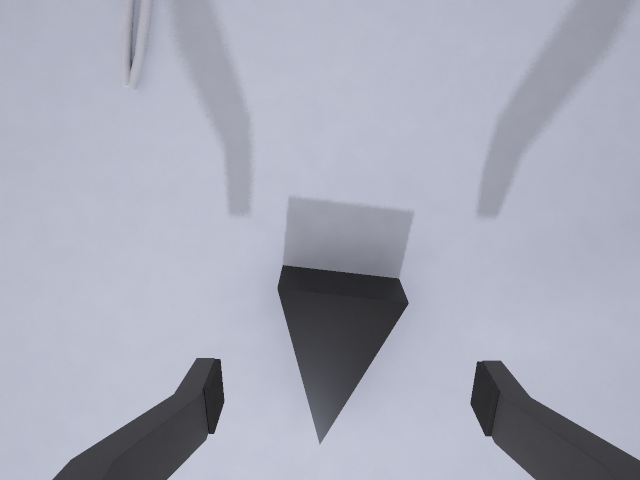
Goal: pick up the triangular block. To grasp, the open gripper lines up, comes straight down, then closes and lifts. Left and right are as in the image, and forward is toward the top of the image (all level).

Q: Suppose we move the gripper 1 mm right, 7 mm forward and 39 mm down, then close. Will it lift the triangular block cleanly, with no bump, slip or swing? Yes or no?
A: Yes

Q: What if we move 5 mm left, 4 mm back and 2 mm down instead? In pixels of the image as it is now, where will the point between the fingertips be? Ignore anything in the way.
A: (335, 387)
